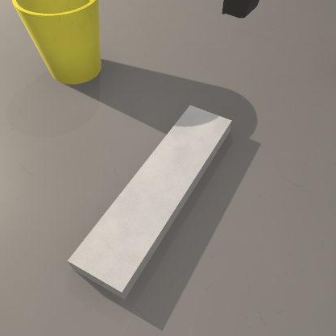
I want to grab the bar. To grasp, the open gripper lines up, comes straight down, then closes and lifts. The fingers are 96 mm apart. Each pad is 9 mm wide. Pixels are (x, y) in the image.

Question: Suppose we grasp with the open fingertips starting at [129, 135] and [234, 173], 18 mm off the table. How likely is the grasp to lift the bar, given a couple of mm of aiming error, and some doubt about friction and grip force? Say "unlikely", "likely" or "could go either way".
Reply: unlikely
